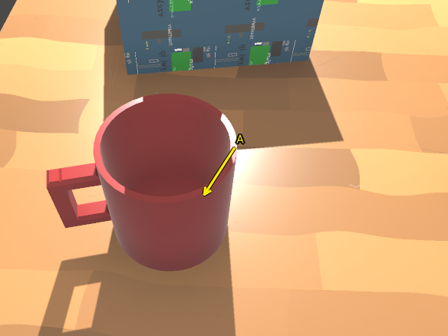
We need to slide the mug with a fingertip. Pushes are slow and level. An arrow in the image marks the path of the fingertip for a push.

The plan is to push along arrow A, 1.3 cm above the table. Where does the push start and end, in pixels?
From [234, 148] to [204, 194]

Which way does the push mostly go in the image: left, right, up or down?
down

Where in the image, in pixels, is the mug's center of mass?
[158, 193]

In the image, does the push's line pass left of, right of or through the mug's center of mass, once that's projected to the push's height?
Right of it

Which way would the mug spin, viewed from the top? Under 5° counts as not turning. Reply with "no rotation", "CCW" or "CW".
CW
